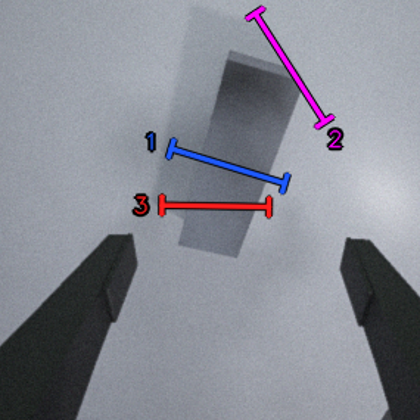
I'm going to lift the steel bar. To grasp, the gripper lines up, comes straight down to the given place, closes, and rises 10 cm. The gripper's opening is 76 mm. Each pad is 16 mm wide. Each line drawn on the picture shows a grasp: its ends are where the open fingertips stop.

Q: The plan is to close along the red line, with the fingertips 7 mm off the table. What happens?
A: It swings in the fingers, since they grip too far from its center of mass.
